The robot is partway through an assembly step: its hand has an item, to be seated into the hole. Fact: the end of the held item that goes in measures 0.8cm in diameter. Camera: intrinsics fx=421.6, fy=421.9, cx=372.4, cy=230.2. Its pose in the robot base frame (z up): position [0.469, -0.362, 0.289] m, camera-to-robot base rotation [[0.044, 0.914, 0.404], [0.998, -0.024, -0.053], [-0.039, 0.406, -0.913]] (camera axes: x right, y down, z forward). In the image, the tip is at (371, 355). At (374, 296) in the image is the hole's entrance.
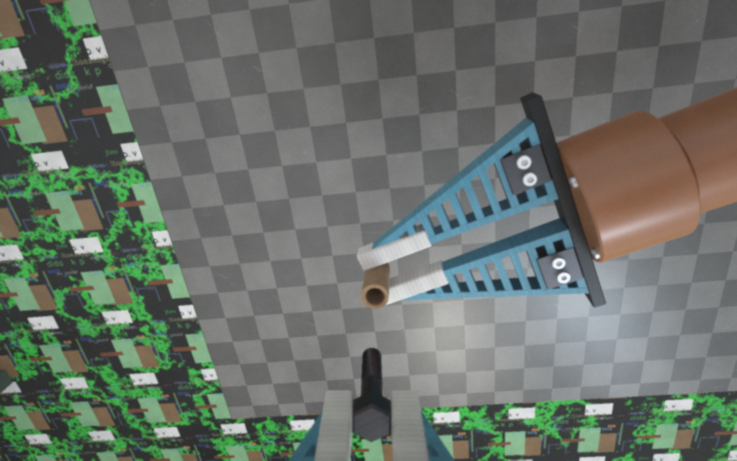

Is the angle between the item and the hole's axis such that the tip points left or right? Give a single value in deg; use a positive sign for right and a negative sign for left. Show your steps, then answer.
Tip at (371, 355)
30 mm back along its center line: (371, 405)
If it were straight, that would be at (366, 413)
The difference has a component of 4.2 px right
At about 2.98 px/mm, that's 4.2 / 2.98 = 1.4 mm
Its rear end leans asin(1.4 / 30) = 3° that way, so its tip points left
Answer: -3
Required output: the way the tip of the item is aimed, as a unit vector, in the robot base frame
[0.15, -0.05, -0.99]
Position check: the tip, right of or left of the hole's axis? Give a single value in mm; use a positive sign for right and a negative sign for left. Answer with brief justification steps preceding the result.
Tip at (371, 355), hole at (374, 296)
Gap along the axis ≈ 29.2 mm
Pushed straight in, it lands at (375, 315)
Its miss has a component of 2.2 px right
Scale that way ≈ 2.16 px/mm
Offset = 2.2 / 2.16 = 1.0 mm
Answer: 1.0
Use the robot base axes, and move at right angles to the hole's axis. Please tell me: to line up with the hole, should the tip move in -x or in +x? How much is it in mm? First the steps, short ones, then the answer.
Move right ≈ -1.0 mm, along [0.12, 0.99, 0.02]
Move away from the camera ≈ -9.8 mm, along [0.99, -0.12, 0.03]
x: -1.0 × 0.12 + -9.8 × 0.99 = -9.8 mm
Answer: 9.8 mm -x
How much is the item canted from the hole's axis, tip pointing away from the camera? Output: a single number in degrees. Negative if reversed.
7
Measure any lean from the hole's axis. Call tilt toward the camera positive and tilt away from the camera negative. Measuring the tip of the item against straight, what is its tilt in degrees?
-7°
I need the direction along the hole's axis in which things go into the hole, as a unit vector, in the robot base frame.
[0.03, 0.01, -1.00]
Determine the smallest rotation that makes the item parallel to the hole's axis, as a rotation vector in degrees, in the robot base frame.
[4, 7, 0]
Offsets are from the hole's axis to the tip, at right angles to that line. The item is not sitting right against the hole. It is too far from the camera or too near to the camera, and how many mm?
Too far from the camera, by 9.8 mm.
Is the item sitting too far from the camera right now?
Yes
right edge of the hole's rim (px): (384, 297)
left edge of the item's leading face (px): (362, 355)
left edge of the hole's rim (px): (365, 295)
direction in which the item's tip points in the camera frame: [0.00, -0.26, 0.96]
